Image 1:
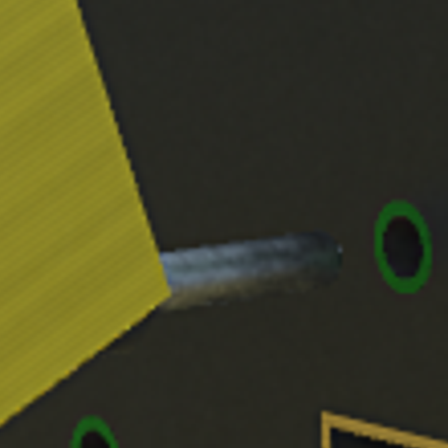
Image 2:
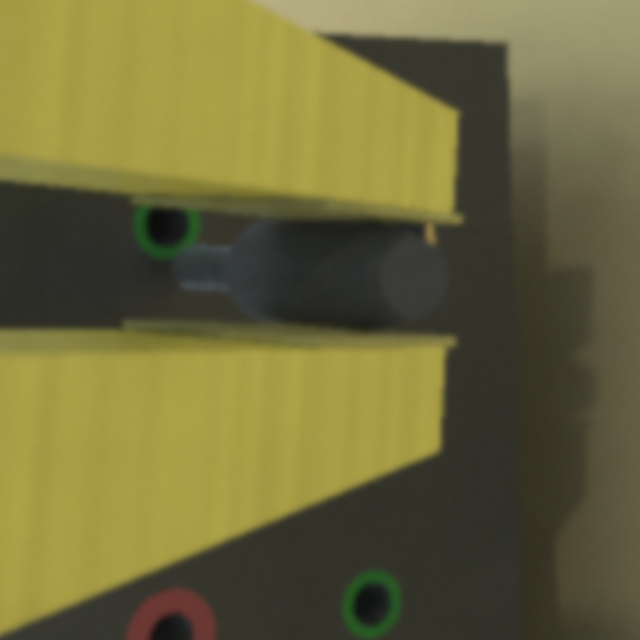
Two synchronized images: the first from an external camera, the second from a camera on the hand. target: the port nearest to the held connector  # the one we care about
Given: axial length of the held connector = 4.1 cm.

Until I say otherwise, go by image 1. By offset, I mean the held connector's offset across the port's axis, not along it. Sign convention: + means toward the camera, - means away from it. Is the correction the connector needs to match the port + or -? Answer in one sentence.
The correction is +.
